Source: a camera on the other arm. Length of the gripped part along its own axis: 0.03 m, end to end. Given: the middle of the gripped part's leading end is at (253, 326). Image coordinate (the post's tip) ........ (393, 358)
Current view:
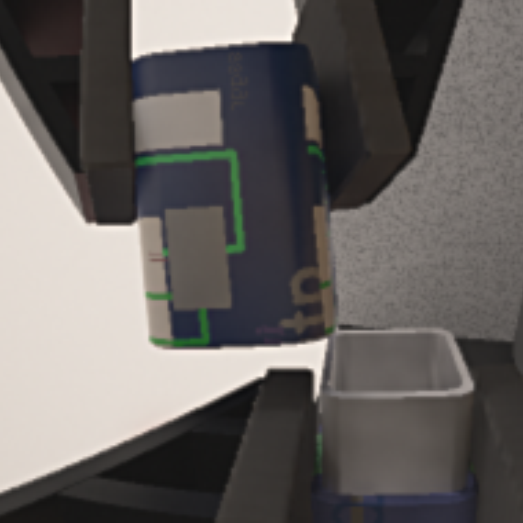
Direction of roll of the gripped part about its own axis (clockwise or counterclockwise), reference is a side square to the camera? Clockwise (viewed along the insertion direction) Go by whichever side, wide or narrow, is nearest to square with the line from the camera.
clockwise

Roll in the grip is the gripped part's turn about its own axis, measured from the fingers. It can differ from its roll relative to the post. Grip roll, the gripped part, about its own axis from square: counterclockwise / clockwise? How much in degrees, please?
20 degrees clockwise

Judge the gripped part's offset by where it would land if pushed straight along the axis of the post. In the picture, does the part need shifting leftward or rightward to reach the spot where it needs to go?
It needs shifting rightward.

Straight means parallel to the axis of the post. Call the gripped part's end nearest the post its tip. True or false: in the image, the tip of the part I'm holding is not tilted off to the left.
True

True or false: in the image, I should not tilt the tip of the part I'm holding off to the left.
False

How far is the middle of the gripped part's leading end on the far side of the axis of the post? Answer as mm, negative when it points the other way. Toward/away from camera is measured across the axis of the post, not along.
4.6

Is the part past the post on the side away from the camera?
Yes

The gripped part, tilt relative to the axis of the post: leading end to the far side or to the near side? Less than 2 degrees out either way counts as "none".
near side

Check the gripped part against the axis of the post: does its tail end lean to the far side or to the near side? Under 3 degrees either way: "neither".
far side

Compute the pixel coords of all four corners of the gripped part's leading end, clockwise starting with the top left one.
(138, 350), (198, 312), (340, 304), (334, 342)

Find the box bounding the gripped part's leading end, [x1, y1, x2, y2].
[138, 304, 340, 350]

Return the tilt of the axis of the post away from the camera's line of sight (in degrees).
69

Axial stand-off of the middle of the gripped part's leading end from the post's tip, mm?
2.4 mm

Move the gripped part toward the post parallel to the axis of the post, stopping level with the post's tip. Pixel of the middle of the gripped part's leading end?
(254, 345)

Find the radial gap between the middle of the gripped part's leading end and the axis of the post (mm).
16.2
